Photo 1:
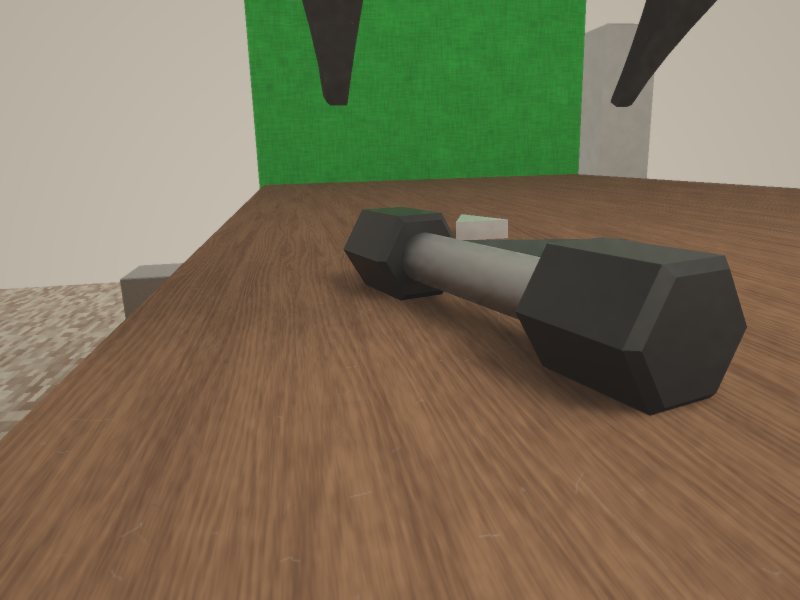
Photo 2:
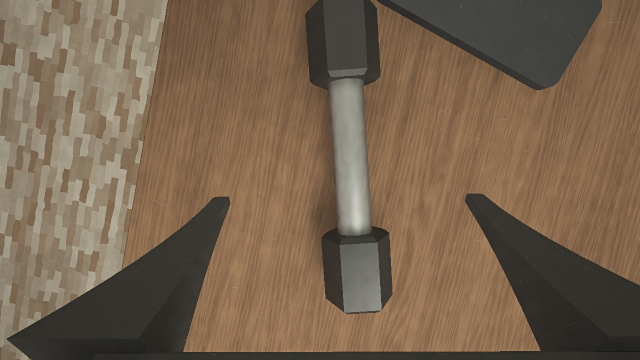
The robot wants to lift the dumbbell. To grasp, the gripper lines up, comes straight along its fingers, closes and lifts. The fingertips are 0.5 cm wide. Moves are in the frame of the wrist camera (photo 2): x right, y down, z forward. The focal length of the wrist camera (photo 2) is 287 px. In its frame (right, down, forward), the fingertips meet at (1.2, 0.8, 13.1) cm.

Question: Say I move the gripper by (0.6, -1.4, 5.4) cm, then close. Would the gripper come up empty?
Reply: Yes

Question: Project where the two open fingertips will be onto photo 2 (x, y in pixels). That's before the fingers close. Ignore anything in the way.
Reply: (265, 172) and (432, 170)
